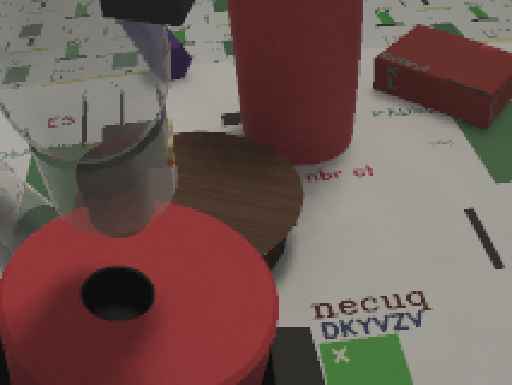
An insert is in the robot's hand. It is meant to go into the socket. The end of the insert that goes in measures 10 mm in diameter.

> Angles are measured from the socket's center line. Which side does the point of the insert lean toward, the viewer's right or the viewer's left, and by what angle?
The viewer's right, 10°

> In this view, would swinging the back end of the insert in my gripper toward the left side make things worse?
Yes

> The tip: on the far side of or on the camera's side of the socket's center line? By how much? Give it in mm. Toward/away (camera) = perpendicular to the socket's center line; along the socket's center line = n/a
4.9 mm to the far side

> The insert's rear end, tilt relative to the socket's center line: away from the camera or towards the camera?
towards

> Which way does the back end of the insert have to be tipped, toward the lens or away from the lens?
Away from the lens
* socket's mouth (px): (117,292)
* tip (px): (122,212)
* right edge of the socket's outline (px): (152,292)
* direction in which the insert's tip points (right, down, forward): [0.17, 0.59, 0.79]
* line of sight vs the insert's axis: 37°
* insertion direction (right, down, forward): [-0.01, 0.76, 0.65]
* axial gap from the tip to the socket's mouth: 12.9 mm
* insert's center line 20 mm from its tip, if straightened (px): (123,102)
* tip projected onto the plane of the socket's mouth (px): (121,270)
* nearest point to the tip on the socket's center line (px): (118,234)
